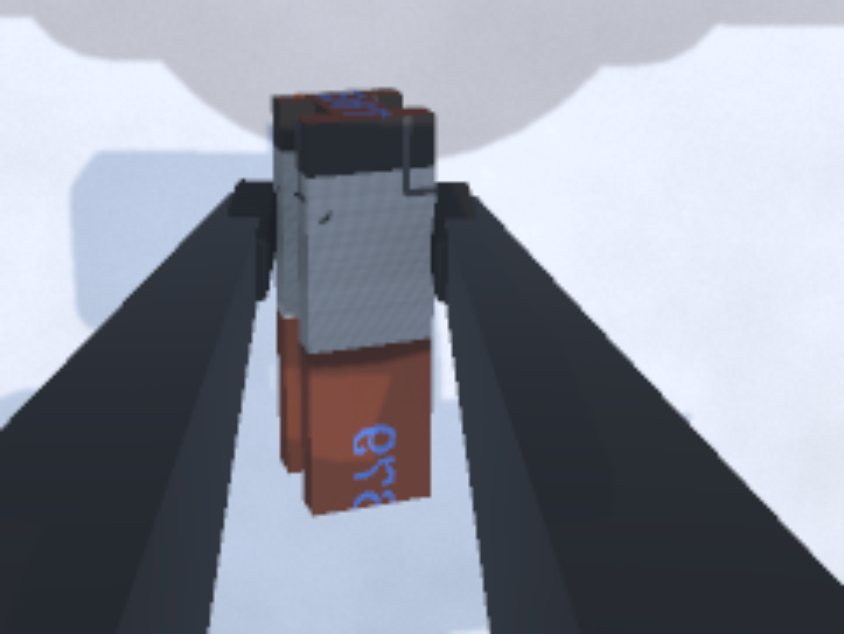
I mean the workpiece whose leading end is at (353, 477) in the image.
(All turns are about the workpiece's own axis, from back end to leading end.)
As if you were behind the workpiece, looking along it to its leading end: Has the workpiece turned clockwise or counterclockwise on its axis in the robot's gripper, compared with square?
counterclockwise
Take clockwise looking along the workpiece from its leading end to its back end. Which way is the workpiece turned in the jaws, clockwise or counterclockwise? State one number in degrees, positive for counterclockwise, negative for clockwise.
-18
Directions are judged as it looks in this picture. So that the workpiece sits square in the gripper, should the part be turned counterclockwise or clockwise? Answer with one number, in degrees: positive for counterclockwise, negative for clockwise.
-18
